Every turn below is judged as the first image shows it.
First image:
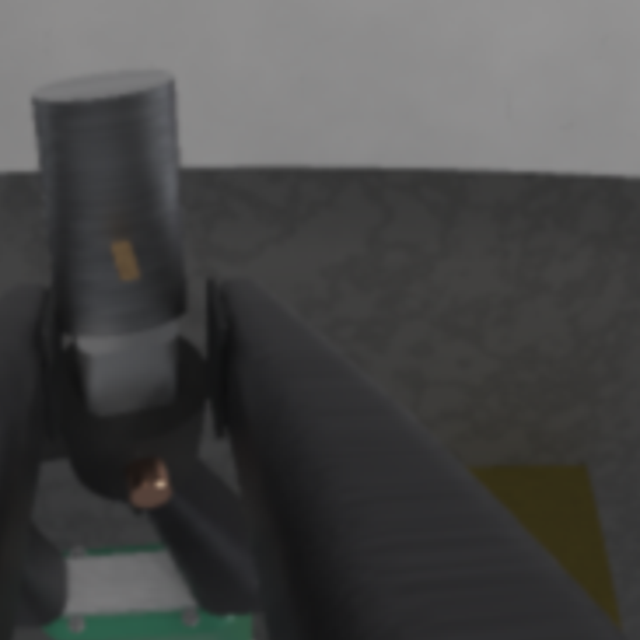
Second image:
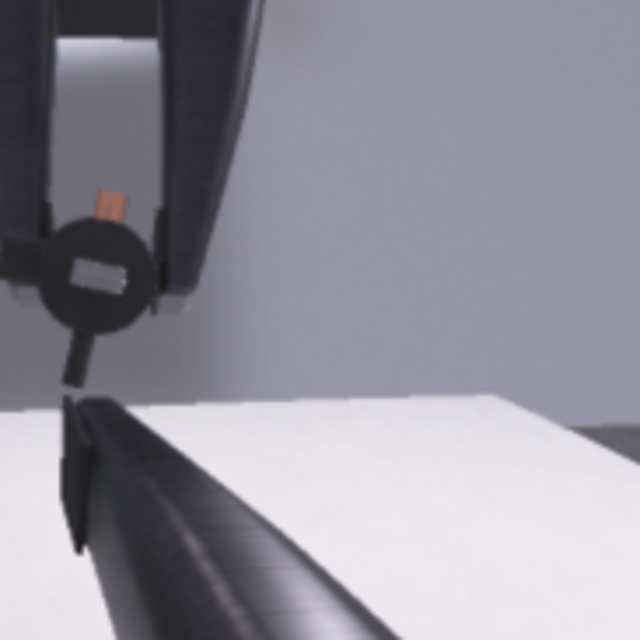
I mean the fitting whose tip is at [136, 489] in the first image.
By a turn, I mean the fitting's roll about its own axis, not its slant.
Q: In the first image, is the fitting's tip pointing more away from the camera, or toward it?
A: Away
